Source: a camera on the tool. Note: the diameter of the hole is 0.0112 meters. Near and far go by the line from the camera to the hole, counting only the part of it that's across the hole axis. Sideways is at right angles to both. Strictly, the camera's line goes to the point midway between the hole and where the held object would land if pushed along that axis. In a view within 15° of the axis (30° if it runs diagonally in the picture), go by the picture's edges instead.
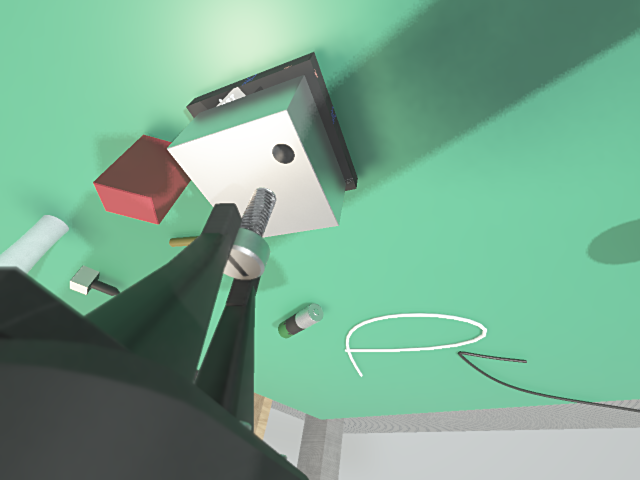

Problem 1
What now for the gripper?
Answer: It's lined up and straight, so guide it straight in.
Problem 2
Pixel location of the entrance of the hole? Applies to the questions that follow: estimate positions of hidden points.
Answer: (283, 153)
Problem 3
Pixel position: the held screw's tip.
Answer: (265, 196)
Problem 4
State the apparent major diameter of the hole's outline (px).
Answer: 24 px
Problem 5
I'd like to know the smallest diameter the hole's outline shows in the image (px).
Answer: 19 px
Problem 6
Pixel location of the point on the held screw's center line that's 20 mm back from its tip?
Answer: (250, 231)
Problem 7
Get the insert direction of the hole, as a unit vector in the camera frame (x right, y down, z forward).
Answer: [0.16, -0.74, 0.66]
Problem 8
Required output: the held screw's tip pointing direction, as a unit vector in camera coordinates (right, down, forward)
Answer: [0.16, -0.74, 0.65]
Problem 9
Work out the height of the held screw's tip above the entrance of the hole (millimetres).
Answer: 31.4 mm
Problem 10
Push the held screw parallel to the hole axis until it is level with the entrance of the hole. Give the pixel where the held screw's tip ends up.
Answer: (283, 154)
